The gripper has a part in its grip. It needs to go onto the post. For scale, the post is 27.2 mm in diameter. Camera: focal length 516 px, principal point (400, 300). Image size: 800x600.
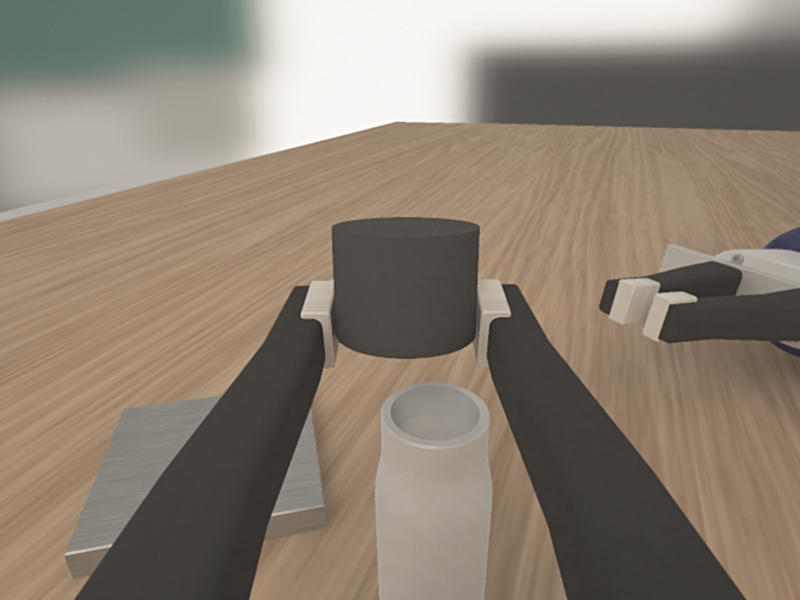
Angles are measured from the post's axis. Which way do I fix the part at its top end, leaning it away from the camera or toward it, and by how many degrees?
Toward the camera, 9°
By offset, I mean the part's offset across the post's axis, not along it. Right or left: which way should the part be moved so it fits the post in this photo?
right
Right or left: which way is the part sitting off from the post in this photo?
left
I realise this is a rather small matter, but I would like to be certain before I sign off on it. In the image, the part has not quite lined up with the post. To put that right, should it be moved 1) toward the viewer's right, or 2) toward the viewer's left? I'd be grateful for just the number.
1
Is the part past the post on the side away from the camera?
Yes
